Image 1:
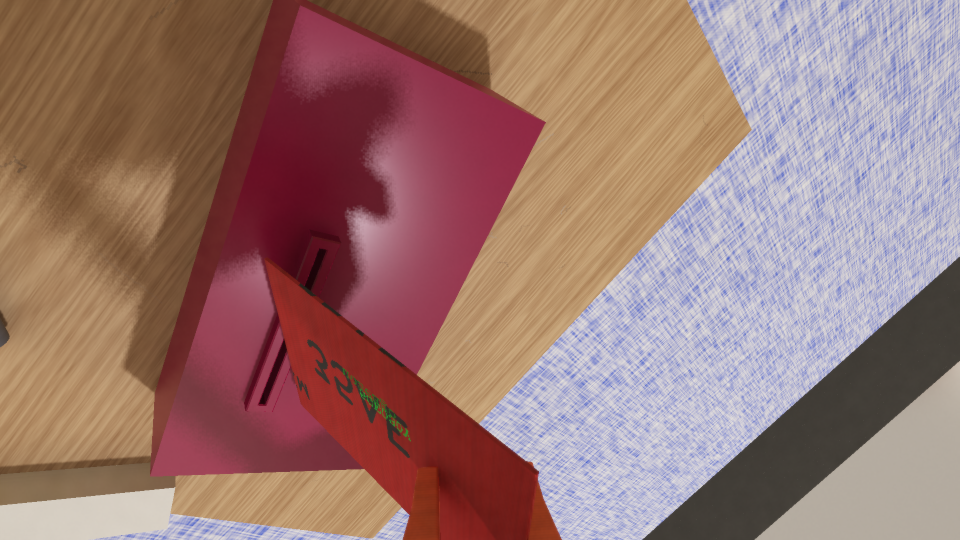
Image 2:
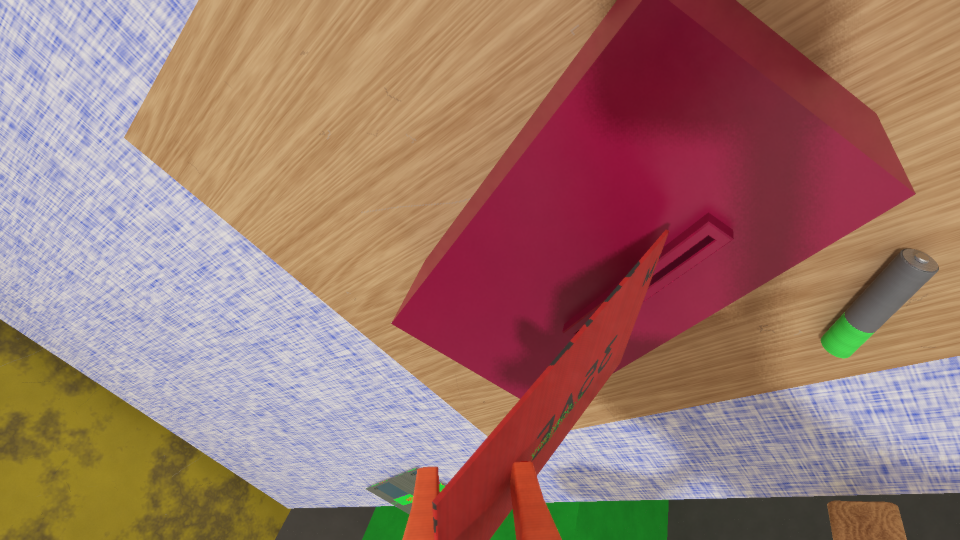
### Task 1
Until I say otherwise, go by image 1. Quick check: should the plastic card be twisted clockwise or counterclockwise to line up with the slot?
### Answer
clockwise
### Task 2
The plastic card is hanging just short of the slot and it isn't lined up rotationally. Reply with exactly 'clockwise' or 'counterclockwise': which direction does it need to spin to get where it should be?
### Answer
clockwise
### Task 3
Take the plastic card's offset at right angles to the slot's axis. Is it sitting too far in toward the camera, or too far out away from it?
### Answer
Too far in toward the camera
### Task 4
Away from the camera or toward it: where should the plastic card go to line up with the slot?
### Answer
Away from it
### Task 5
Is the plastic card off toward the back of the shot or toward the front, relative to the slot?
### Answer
Toward the front
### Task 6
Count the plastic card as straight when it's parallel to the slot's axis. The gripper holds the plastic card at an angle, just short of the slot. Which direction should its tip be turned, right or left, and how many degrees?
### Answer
Right, 22 degrees
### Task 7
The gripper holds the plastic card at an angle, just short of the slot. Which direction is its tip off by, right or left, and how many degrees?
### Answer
Left, 22 degrees
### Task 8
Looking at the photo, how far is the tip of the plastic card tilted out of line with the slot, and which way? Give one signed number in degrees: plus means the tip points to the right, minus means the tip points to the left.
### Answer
-22°
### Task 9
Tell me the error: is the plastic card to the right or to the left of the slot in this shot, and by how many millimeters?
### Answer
To the left, 2 millimeters
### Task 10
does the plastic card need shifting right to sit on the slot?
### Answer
yes
